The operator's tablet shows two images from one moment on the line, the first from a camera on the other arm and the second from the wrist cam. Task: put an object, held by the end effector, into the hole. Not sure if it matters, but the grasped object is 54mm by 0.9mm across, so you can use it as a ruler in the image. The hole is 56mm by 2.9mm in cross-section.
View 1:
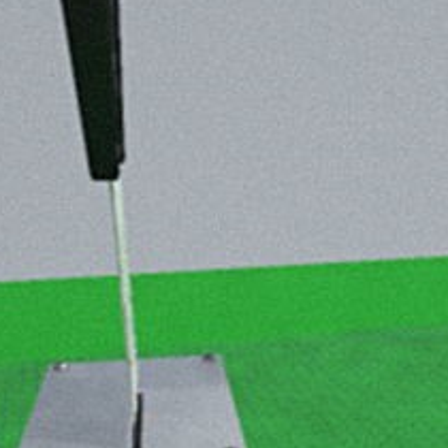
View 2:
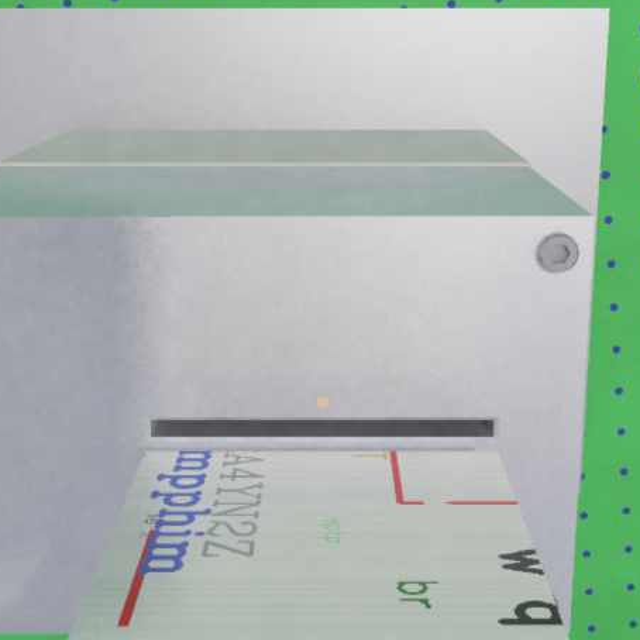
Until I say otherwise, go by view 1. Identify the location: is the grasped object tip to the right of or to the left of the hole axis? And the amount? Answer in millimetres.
right, 0.3 mm
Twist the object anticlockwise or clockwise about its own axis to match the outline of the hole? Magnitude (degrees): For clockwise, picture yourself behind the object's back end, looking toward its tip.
0°
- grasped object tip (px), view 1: (135, 391)
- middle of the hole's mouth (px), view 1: (137, 419)
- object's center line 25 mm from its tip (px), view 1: (129, 323)
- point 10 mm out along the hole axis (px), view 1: (134, 393)
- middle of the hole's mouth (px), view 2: (322, 430)
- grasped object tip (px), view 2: (321, 453)
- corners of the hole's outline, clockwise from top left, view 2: (149, 421), (494, 421), (494, 438), (150, 438)
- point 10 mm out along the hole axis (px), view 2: (322, 453)
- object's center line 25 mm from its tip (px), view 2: (320, 526)
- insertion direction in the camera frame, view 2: [0.00, -0.25, 0.97]
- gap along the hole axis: 10.7 mm
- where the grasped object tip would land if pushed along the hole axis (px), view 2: (321, 428)
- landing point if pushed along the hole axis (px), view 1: (137, 418)
